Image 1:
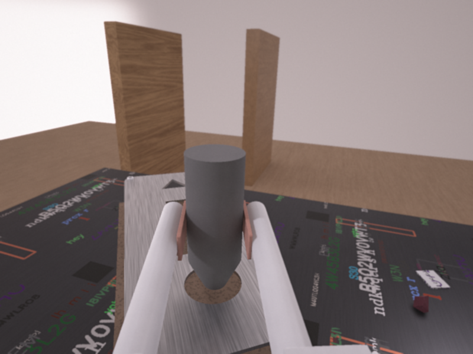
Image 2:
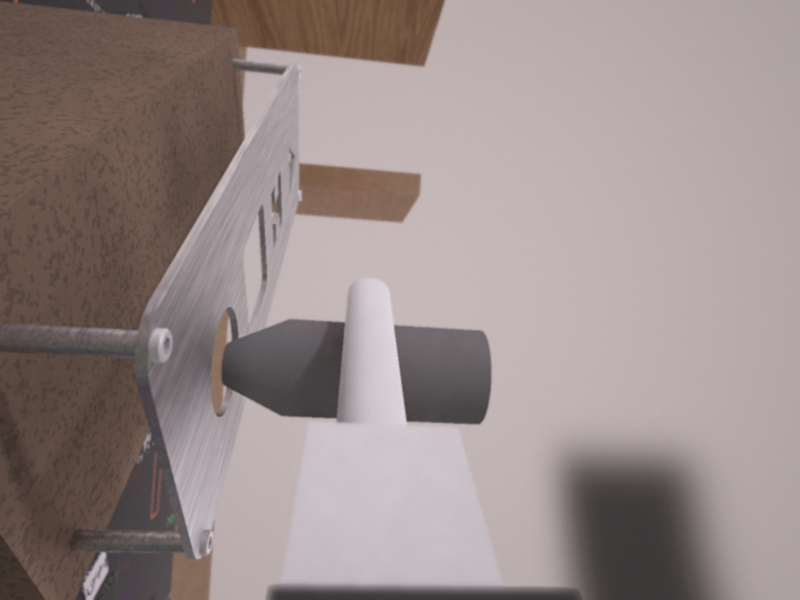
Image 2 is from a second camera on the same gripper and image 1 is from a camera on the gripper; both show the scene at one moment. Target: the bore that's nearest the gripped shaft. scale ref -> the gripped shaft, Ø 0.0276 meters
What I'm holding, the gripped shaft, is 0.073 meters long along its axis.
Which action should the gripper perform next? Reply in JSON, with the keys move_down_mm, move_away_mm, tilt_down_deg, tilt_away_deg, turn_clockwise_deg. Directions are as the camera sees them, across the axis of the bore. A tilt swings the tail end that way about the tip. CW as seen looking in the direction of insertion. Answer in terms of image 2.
{"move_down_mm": -0.7, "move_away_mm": -0.6, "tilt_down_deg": 0, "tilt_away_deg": 0, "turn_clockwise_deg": 0}

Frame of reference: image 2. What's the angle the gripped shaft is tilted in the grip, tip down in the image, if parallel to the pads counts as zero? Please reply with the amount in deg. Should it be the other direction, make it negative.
0.0

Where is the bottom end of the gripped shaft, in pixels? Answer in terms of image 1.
(214, 281)

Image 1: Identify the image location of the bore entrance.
(213, 282)

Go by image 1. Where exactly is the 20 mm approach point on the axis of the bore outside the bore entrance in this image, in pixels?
(213, 251)

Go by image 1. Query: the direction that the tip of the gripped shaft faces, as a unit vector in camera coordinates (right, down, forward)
[-0.03, 0.93, 0.36]

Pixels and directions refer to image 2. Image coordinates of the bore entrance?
(226, 361)

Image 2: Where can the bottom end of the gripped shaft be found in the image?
(227, 363)

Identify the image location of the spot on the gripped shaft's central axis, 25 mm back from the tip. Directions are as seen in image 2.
(316, 368)

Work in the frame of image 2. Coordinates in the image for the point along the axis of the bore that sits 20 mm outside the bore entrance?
(298, 364)

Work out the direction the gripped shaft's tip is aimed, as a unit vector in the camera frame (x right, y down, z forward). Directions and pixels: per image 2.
[-0.99, -0.07, -0.10]

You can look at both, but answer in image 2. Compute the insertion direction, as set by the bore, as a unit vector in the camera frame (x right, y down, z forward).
[-0.99, -0.06, -0.10]

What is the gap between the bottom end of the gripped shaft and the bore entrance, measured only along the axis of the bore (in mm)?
0

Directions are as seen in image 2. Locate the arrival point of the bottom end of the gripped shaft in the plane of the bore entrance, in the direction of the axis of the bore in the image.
(226, 363)

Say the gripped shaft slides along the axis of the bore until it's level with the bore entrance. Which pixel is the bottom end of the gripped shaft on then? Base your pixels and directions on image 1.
(214, 282)

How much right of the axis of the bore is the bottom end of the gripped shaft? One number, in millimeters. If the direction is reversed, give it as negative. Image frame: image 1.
1

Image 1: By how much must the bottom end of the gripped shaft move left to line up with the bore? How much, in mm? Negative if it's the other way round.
1

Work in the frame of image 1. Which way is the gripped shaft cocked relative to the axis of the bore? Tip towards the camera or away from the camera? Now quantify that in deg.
0.3° away

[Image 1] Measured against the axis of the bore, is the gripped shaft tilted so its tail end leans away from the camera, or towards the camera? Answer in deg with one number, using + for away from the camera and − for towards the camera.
-0.3
